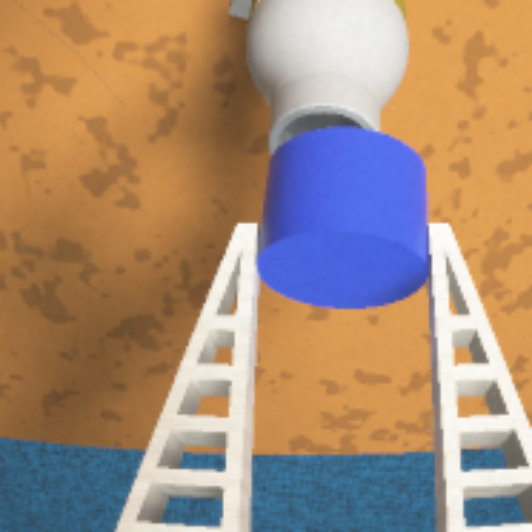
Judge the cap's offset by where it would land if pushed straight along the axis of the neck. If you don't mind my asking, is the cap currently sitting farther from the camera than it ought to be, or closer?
closer
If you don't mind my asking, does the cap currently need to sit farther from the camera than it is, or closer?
farther
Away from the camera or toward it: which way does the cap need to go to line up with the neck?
away
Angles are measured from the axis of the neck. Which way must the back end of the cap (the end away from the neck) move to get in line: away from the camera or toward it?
Toward it
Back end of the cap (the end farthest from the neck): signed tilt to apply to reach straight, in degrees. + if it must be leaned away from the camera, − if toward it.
-9.2°
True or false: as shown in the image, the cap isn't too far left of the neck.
True
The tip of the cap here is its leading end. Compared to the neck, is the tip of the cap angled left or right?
Right.
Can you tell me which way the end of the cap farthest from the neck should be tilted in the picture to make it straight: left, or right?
Right
